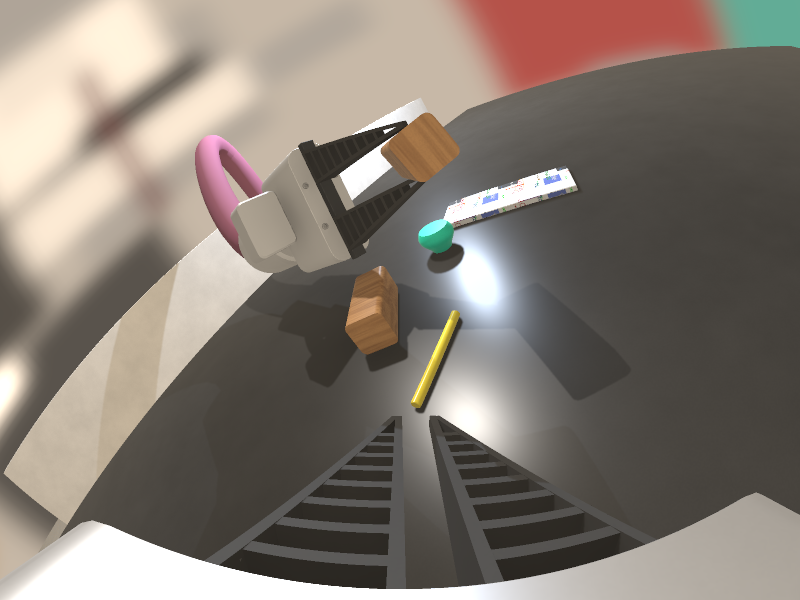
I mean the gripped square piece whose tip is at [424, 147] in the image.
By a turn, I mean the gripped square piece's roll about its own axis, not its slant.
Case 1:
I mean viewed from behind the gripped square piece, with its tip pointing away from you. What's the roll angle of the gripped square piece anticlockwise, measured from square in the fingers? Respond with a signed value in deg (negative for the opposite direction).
-17
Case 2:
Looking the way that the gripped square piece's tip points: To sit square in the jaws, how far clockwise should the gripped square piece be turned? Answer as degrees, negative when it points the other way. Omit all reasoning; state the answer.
-17
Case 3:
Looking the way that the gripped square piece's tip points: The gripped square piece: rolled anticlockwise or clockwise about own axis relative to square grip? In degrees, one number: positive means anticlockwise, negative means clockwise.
-17
